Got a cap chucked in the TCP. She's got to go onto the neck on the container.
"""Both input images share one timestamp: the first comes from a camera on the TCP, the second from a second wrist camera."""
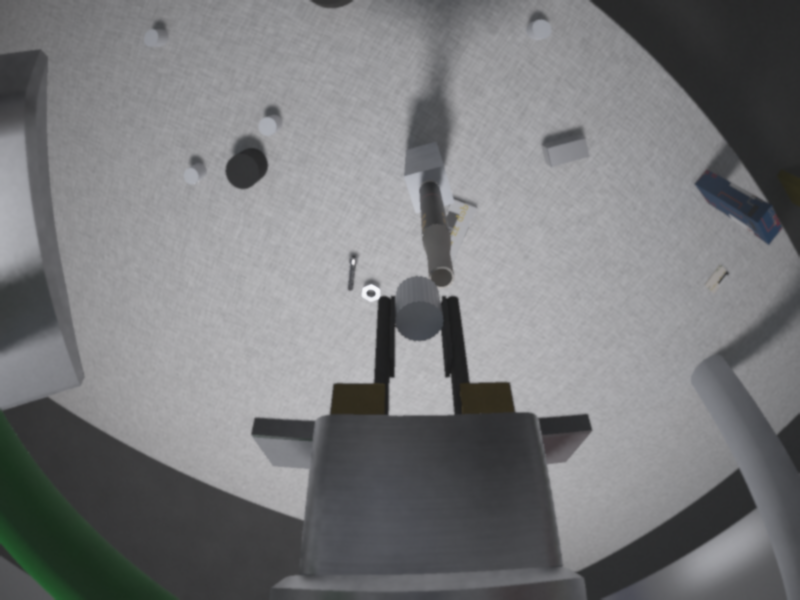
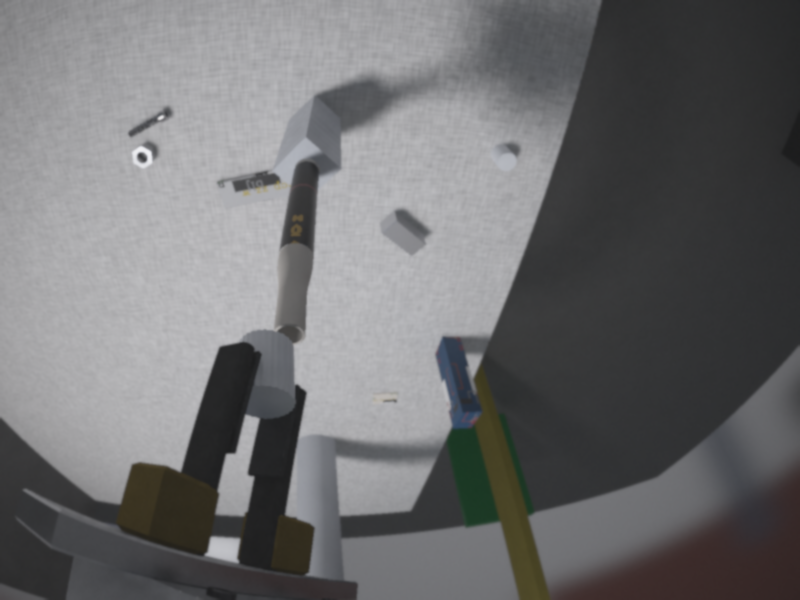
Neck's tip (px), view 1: (441, 277)
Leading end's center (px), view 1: (417, 295)
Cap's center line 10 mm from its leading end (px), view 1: (418, 309)
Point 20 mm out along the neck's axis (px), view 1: (445, 306)
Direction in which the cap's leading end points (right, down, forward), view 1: [0.00, -0.50, 0.87]
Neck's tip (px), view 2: (289, 335)
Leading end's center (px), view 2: (265, 348)
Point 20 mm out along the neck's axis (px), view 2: (286, 389)
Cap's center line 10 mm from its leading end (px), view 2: (264, 378)
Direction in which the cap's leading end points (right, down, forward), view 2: [-0.18, -0.69, 0.70]
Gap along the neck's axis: 12 mm
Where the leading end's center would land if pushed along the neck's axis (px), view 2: (269, 317)
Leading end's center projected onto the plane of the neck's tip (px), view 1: (417, 279)

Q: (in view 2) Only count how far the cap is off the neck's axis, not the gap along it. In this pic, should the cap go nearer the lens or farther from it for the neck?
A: Farther

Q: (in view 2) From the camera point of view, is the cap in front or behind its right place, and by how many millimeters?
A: In front, 7 mm

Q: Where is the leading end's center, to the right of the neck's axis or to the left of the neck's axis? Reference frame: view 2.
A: Left

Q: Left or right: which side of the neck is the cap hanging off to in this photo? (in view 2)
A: left
